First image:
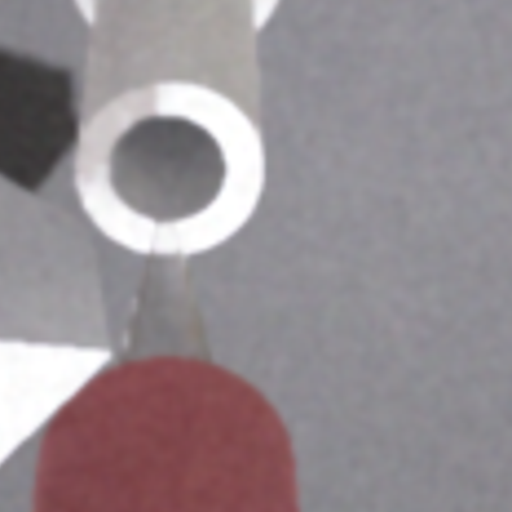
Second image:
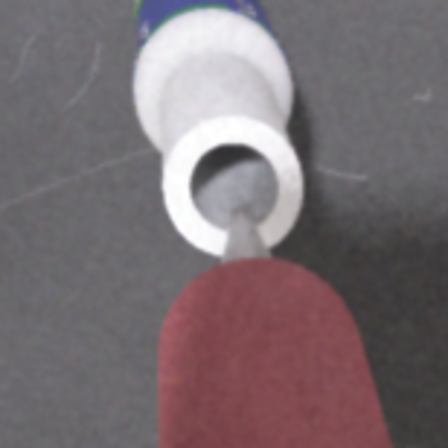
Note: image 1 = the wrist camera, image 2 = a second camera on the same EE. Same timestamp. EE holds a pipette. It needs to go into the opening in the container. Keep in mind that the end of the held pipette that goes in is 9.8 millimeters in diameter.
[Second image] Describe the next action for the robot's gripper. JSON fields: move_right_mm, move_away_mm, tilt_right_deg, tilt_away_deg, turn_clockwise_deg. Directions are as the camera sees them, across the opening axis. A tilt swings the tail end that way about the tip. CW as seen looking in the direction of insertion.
{"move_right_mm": 0.0, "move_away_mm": 0.0, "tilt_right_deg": 1, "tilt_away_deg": -2, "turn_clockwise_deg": 0}
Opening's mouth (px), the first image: (168, 169)
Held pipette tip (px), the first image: (166, 227)
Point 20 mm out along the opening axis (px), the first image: (164, 279)
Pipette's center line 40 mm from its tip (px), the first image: (166, 478)
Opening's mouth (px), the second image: (233, 187)
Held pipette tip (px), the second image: (239, 214)
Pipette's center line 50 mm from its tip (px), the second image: (267, 411)
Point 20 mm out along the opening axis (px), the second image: (244, 239)
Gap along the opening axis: 11.1 mm
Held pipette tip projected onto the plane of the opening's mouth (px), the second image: (233, 187)
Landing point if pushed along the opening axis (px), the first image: (168, 169)
